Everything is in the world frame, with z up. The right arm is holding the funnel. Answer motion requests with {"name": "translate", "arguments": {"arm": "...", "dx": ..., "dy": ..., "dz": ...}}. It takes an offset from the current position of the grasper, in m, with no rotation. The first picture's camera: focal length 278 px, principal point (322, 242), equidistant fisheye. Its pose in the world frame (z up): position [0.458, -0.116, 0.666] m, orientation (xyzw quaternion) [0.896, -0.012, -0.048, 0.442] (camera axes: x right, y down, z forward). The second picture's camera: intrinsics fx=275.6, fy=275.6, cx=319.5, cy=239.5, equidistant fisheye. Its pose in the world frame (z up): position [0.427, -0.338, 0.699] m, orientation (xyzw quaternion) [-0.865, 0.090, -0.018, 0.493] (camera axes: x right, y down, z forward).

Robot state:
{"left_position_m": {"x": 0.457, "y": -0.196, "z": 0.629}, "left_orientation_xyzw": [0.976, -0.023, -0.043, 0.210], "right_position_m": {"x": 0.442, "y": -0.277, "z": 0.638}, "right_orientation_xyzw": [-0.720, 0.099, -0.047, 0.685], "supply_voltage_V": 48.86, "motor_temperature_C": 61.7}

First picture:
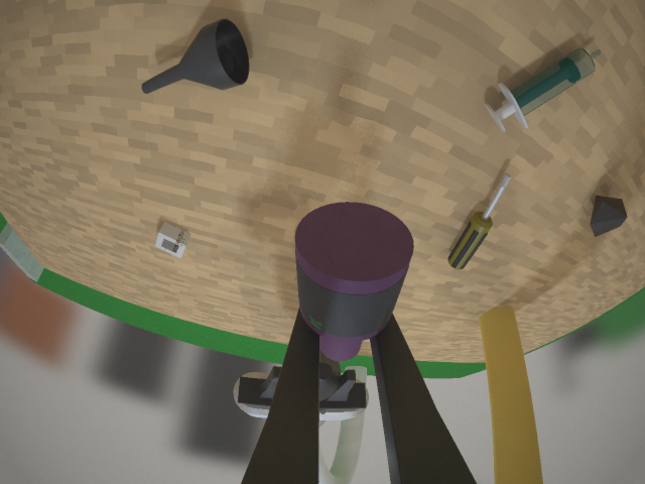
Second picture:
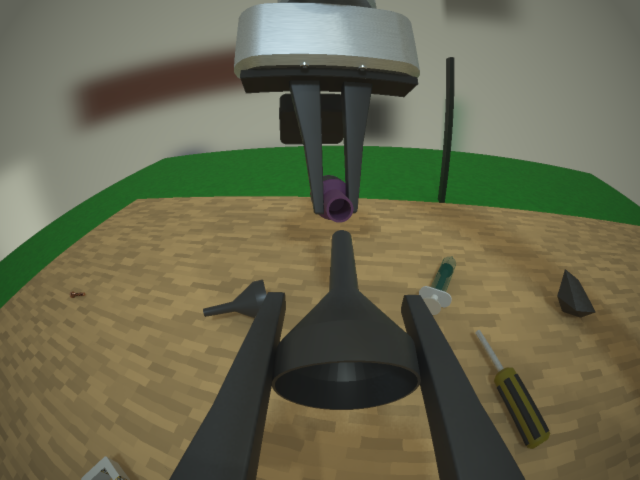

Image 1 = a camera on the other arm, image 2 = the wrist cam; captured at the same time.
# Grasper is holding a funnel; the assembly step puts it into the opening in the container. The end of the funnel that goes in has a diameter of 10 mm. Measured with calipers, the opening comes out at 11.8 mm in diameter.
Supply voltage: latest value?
48.86 V
